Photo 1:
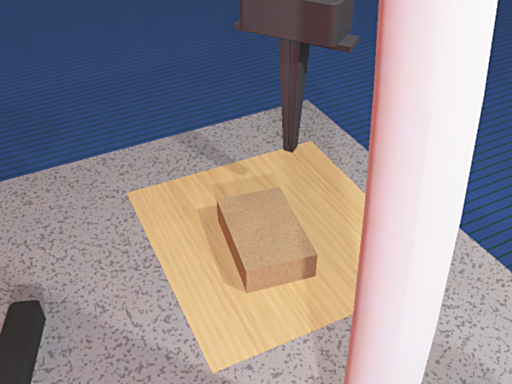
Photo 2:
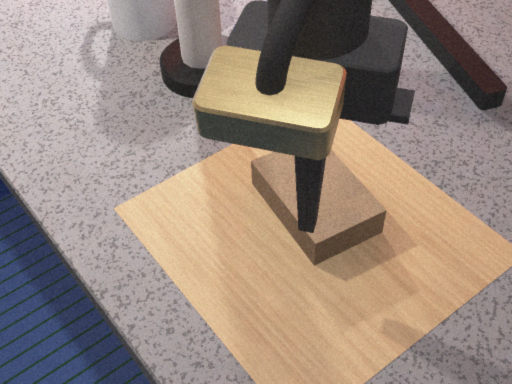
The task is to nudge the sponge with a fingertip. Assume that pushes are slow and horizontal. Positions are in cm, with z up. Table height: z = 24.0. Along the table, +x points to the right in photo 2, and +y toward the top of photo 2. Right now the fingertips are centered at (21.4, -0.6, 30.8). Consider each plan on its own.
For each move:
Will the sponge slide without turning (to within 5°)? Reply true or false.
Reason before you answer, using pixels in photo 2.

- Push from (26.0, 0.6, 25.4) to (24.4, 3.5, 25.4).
Center of mass: (315, 196)
Path: (363, 257) to (339, 228)
Looking along the push, its line passes 0.1 cm left of the center of mass.
That leaves almost no lever to turn it.
Answer: true

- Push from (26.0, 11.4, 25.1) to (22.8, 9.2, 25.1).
Center of mass: (315, 196)
Path: (350, 160) to (315, 179)
Looking along the push, its line passes 1.7 cm right of the center of mass.
Pushing on the right turns it counterclockwise.
Answer: false

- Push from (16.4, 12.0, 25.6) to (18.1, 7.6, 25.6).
Center of mass: (315, 196)
Path: (243, 154) to (262, 190)
Looking along the push, its line passes 4.0 cm right of the center of mass.
Pushing on the right turns it counterclockwise.
Answer: false

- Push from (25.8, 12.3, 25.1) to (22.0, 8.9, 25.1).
Center of mass: (315, 196)
Path: (346, 154) to (306, 182)
Looking along the push, its line passes 1.8 cm right of the center of mass.
Pushing on the right turns it counterclockwise.
Answer: false

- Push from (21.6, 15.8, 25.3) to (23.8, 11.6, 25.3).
Center of mass: (315, 196)
Path: (299, 127) to (325, 159)
Looking along the push, its line passes 3.1 cm left of the center of mass.
Pushing on the left turns it clockwise.
Answer: false

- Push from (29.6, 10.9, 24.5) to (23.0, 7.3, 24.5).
Center of mass: (315, 196)
Path: (390, 168) to (319, 200)
The line of the push goes through the center of mass.
That leaves almost no lever to turn it.
Answer: true
